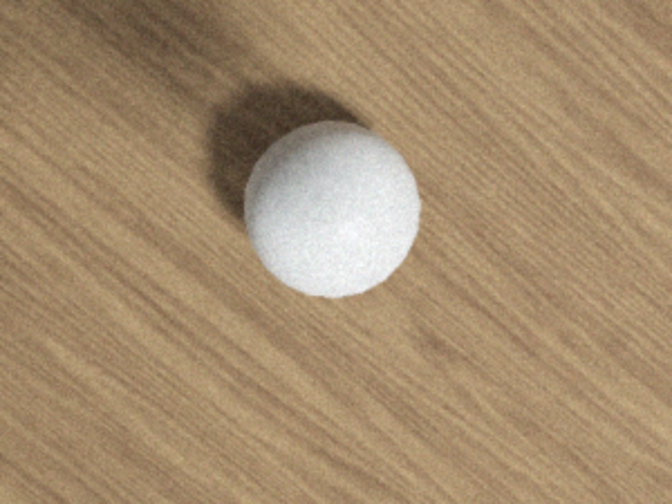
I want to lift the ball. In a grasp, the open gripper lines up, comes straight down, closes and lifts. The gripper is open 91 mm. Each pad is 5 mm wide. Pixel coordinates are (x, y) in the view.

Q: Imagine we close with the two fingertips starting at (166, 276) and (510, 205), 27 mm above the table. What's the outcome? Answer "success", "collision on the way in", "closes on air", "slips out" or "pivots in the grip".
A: success
